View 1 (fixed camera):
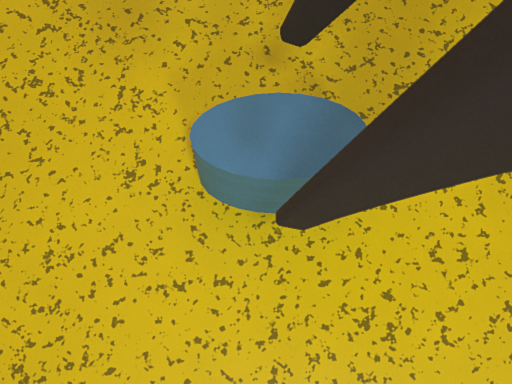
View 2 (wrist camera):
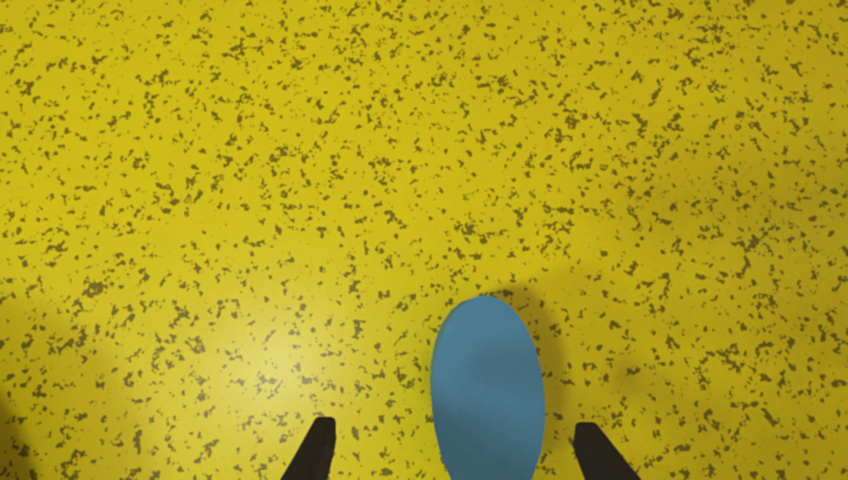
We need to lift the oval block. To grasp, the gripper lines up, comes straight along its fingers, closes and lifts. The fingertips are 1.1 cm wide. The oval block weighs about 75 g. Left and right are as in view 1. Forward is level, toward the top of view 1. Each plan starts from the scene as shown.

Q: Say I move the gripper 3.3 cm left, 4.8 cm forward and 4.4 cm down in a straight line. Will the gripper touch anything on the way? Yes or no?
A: Yes

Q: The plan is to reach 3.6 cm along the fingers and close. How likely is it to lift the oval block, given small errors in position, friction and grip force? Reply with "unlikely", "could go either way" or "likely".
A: could go either way

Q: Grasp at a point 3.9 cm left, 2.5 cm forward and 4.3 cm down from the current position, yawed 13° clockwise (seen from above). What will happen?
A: It slips out of the fingers as they lift.

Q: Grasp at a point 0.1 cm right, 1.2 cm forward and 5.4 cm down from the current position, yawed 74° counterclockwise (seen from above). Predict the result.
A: A finger hits the oval block on the way in.

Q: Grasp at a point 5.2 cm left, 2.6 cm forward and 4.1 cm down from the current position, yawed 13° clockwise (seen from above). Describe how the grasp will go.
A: The fingers miss it, and close on air.
